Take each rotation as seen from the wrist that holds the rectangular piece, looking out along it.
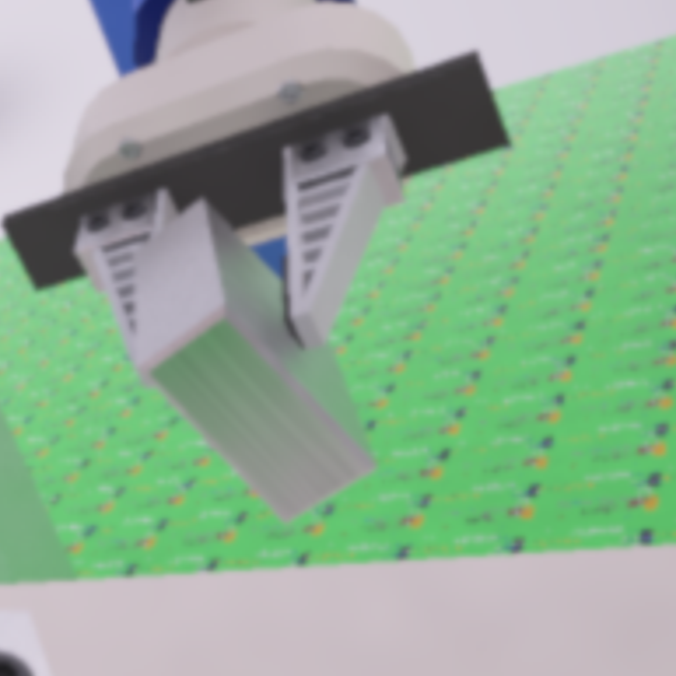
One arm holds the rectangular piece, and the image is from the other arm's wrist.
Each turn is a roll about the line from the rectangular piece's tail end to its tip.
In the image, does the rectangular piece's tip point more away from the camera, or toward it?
Toward
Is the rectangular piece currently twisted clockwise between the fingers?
Yes
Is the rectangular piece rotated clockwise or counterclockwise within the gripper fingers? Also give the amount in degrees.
Clockwise, 19°
